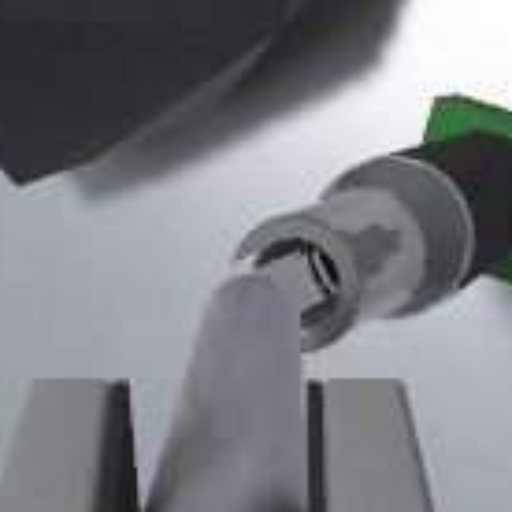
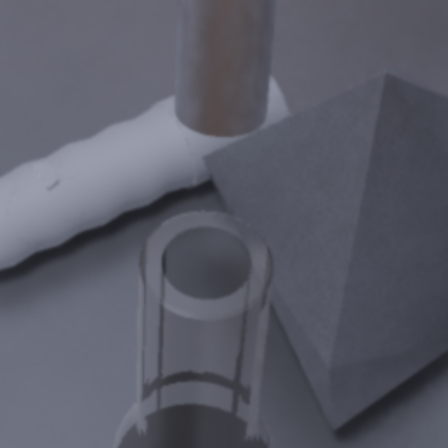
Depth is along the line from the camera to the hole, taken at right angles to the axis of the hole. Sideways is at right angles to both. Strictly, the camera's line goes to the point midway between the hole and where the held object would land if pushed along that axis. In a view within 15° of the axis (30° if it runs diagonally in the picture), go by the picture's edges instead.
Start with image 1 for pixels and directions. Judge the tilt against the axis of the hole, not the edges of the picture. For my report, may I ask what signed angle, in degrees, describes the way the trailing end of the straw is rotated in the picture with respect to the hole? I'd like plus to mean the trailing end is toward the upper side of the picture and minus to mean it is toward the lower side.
-8°
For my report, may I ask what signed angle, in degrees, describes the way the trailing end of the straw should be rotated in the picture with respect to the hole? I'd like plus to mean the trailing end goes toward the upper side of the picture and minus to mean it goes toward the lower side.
+8°
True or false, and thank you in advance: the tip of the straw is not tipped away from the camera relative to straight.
False
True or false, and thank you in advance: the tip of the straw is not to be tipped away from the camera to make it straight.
True
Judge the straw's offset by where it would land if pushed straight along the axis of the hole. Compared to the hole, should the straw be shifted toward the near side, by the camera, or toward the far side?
Toward the far side, 2.0 mm.
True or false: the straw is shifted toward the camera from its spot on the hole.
True
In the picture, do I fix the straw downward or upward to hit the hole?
Fix it upward in the picture.
